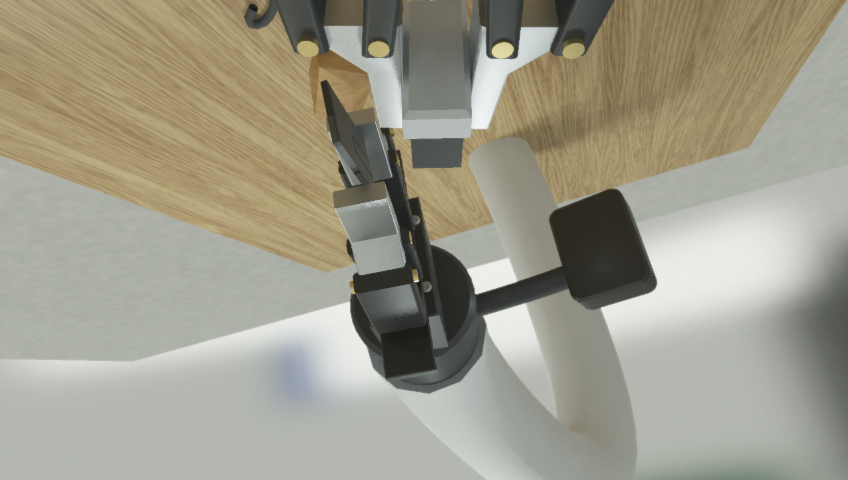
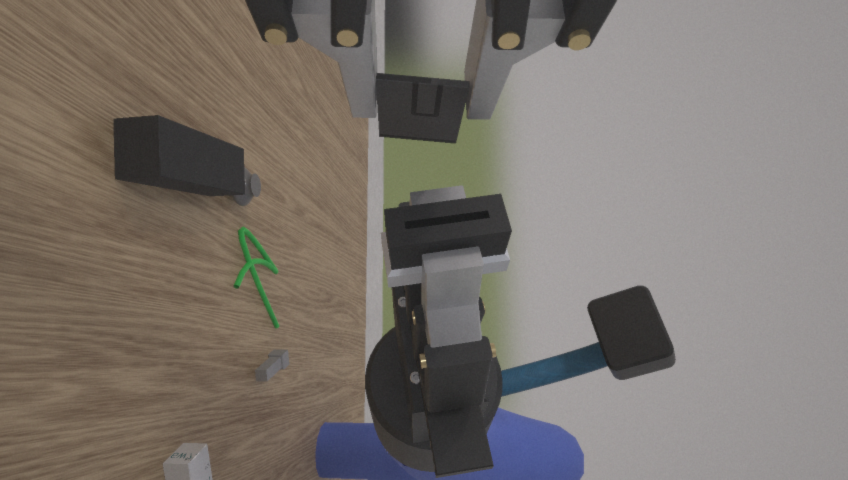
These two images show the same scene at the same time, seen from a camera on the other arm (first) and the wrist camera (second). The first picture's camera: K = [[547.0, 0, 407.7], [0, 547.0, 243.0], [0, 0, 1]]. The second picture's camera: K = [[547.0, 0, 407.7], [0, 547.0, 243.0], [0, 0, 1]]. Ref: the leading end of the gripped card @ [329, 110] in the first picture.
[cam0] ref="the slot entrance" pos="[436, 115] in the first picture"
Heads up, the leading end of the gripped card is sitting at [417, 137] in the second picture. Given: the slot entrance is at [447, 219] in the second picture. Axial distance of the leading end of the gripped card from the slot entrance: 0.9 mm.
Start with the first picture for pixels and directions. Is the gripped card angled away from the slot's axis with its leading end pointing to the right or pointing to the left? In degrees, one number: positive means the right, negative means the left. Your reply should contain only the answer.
-13.9
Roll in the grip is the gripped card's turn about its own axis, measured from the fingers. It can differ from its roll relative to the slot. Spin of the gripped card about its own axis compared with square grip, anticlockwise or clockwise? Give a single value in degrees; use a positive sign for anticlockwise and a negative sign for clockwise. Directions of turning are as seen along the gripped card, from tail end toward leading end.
-4.8
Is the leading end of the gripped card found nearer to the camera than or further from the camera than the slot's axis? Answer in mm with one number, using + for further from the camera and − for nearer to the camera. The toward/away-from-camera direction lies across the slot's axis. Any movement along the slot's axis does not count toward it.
7.7
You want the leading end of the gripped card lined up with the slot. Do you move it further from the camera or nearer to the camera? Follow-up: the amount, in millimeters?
nearer, 7.7 mm
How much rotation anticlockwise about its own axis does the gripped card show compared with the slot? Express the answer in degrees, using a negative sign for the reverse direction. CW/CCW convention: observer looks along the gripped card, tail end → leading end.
-13.7
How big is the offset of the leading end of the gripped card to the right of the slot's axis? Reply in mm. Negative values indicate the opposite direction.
-29.9
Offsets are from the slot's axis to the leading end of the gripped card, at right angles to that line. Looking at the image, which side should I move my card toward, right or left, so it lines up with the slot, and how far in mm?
Right, 29.9 mm
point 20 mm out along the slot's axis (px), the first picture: [436, 156]
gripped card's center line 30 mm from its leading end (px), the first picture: [365, 165]
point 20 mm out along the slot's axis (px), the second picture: [451, 177]
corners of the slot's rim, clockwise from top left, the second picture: [404, 221], [487, 210], [489, 217], [405, 229]
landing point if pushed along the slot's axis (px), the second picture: [417, 139]
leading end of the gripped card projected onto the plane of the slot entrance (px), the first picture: [328, 108]
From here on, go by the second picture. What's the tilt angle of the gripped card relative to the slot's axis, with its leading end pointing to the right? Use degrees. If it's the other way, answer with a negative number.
-2.5
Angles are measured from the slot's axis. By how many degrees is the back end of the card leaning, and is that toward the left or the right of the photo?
2.5°, toward the right.
